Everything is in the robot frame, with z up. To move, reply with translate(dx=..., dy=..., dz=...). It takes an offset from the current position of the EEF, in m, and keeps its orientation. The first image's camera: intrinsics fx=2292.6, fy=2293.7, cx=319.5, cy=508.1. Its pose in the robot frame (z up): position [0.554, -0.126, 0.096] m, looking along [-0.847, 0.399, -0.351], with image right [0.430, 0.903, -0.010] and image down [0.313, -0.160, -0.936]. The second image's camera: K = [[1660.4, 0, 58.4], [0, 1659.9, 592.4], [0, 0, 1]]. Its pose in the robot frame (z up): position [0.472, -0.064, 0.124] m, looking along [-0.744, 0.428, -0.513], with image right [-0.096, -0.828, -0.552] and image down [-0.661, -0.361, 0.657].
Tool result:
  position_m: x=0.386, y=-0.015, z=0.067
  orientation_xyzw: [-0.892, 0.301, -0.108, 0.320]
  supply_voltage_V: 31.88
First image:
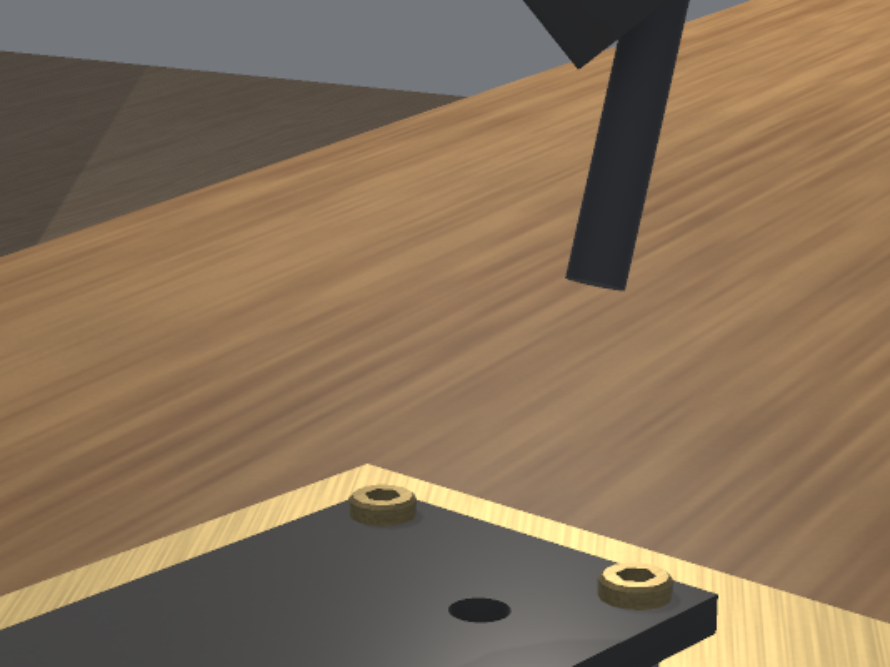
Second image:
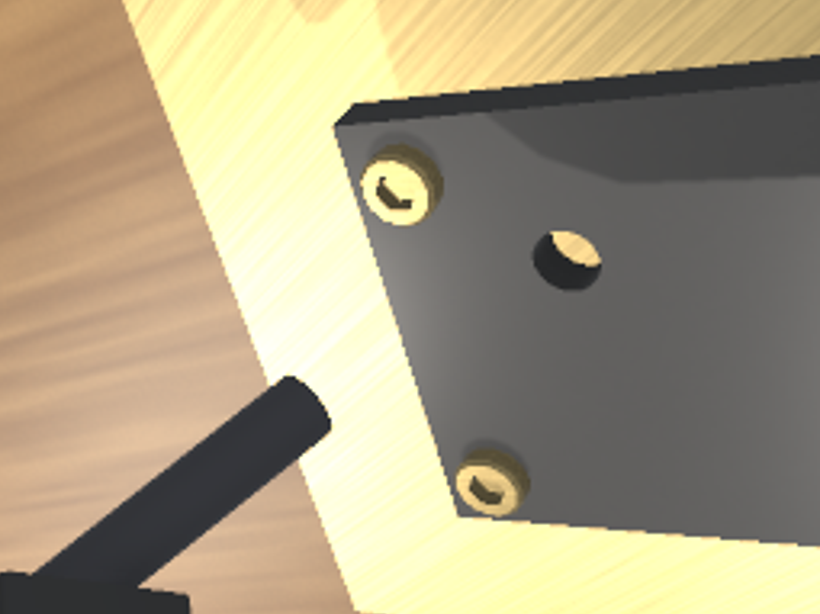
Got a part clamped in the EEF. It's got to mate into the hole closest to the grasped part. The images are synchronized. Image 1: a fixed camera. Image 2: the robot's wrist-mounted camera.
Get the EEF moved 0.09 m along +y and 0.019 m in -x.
translate(dx=-0.019, dy=0.090, dz=0.000)

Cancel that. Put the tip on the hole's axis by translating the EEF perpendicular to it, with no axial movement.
translate(dx=-0.006, dy=-0.007, dz=0.000)
